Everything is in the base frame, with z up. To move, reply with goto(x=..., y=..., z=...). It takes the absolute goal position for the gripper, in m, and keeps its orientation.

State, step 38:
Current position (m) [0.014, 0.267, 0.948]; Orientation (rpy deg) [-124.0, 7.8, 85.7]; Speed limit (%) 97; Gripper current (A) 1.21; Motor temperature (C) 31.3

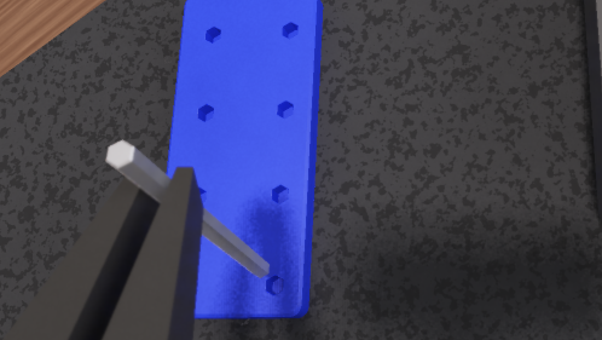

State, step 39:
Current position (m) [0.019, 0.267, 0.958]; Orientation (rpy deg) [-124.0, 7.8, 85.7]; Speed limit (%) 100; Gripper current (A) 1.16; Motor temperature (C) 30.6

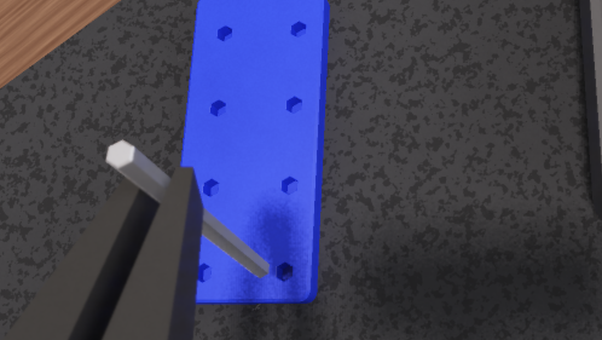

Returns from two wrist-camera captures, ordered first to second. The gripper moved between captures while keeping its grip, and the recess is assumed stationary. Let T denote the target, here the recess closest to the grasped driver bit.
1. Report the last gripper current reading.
1.16 A
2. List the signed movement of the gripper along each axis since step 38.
[0.005, 0.000, 0.010]
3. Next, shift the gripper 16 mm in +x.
goto(x=0.035, y=0.267, z=0.958)
